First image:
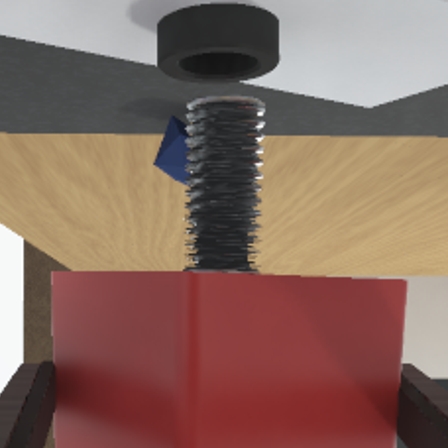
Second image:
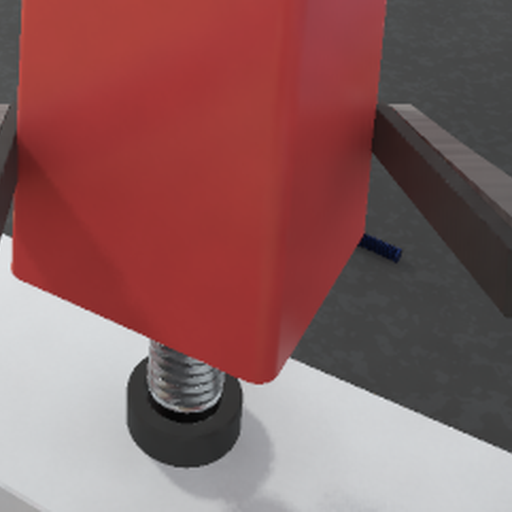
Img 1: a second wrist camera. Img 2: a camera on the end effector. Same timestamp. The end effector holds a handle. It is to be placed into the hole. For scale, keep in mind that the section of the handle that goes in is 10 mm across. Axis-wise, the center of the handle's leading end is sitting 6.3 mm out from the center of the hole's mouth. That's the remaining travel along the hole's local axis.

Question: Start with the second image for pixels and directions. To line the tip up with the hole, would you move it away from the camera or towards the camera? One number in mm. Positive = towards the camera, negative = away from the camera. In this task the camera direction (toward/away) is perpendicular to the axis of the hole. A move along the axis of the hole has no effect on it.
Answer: -5
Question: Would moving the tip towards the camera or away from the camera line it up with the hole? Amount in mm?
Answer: Away, 5 mm
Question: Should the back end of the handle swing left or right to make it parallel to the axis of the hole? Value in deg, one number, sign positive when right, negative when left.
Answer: -1
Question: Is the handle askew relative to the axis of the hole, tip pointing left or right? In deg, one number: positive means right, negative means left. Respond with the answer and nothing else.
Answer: -1
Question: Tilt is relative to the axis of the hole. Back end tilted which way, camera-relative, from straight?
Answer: Away from the camera.
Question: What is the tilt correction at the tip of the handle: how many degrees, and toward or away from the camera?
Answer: 4° away from the camera
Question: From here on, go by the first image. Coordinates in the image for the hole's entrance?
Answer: [217, 66]
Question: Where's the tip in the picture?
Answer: [225, 103]
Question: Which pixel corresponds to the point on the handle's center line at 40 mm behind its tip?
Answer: [217, 423]
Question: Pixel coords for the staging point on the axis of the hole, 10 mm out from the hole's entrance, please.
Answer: [218, 141]
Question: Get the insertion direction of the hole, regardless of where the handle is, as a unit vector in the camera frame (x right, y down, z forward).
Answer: [0.00, -1.00, 0.08]
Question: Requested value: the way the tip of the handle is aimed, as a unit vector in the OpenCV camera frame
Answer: [0.03, -1.00, 0.02]
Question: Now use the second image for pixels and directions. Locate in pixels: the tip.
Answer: [185, 385]
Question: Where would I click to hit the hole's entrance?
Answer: [184, 389]
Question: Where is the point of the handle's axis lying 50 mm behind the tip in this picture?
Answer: [209, 31]
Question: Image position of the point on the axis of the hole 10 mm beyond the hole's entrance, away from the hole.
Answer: [186, 334]
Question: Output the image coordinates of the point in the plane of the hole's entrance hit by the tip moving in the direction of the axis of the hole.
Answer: [183, 419]
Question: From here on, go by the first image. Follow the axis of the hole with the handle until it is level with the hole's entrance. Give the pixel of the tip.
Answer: [225, 53]
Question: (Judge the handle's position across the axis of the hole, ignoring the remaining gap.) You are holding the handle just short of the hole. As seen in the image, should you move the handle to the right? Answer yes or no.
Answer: No
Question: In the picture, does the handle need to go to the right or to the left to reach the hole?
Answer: It needs to go to the left.
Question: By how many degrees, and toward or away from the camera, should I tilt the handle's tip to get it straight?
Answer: 3 degrees, away from the camera.
